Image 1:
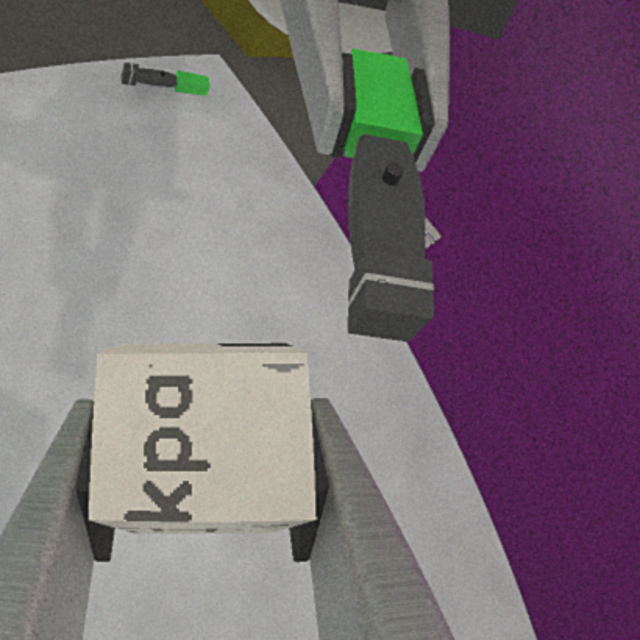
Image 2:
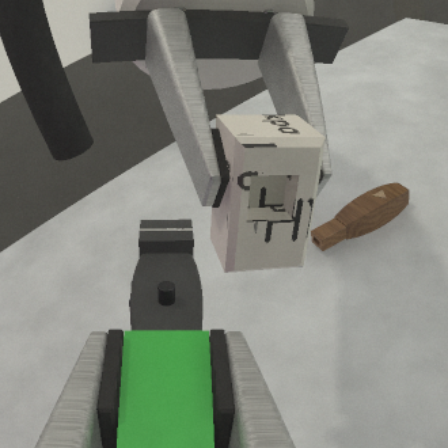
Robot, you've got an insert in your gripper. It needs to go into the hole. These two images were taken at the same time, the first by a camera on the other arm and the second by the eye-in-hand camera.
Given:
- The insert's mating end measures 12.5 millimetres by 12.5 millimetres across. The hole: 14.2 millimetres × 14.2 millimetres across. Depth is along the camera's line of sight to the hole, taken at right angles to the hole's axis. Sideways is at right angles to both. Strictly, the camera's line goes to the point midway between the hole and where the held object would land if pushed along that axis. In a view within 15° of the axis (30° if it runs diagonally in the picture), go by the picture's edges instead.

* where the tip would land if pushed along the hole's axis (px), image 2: [160, 219]
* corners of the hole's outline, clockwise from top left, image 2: [250, 175], [299, 174], [292, 219], [246, 222]
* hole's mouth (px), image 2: [272, 198]
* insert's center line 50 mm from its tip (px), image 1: [379, 117]
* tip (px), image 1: [388, 326]
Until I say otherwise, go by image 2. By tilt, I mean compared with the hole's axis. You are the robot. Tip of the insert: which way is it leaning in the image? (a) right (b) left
a
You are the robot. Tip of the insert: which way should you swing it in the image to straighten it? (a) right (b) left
b
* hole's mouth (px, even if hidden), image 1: [212, 380]
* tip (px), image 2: [166, 240]
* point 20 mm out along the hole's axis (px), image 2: [299, 235]
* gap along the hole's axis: 11 mm
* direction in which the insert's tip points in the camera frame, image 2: [0.06, -0.57, 0.82]
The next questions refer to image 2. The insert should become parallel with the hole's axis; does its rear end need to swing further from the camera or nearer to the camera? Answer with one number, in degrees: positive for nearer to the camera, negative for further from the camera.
-6
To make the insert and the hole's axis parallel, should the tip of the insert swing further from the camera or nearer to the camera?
nearer
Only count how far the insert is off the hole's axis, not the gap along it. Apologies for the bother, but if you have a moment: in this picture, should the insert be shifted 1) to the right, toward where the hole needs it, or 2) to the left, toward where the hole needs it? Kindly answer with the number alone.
1
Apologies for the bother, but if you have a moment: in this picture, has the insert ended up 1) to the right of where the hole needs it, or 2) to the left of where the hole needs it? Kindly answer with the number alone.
2
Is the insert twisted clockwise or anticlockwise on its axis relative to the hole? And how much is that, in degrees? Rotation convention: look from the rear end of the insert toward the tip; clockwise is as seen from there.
0°
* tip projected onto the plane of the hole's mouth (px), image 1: [396, 386]
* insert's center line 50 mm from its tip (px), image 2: [166, 388]
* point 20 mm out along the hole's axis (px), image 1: [210, 267]
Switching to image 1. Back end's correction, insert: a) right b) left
b
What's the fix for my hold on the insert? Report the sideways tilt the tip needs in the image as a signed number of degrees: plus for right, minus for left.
8°
